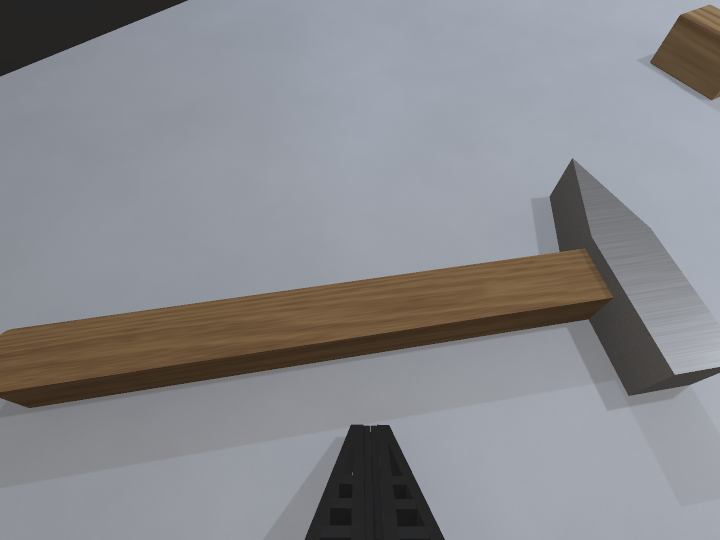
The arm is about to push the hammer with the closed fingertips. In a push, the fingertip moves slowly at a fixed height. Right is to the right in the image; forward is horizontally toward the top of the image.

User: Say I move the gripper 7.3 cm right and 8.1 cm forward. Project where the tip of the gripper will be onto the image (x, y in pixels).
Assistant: (529, 243)

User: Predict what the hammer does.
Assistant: It slides, and turns clockwise by about 45° (seen from above).

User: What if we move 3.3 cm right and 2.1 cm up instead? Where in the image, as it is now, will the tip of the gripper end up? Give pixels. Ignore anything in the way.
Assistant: (484, 423)

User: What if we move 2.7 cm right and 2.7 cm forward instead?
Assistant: (440, 358)
